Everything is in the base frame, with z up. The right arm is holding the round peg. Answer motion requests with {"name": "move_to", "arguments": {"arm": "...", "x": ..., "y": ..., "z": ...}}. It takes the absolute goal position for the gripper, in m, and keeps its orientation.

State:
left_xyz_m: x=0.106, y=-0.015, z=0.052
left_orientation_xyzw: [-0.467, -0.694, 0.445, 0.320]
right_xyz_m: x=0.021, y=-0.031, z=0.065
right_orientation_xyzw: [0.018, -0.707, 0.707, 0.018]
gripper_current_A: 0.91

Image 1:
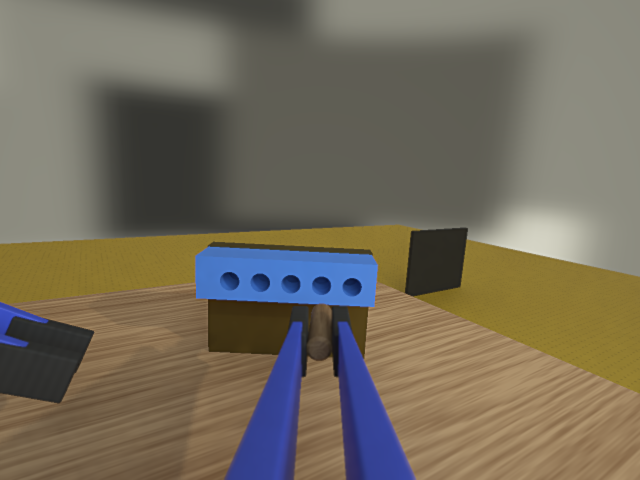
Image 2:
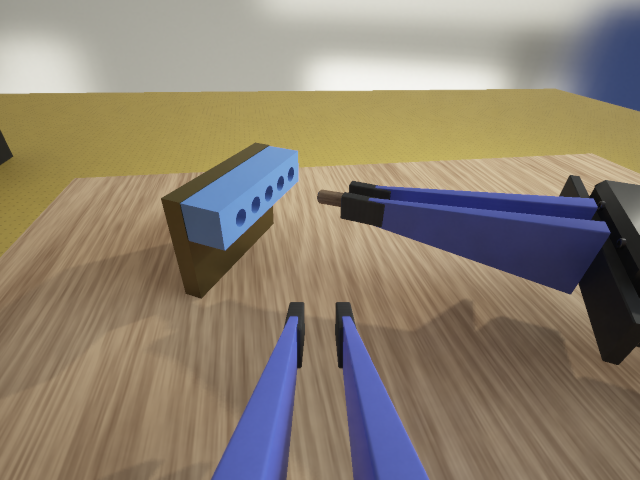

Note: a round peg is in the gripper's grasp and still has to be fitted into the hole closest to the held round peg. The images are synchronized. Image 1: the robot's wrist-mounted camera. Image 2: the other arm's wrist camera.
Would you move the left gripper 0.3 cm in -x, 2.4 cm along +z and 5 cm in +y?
{"name": "move_to", "arguments": {"arm": "left", "x": 0.103, "y": 0.035, "z": 0.076}}
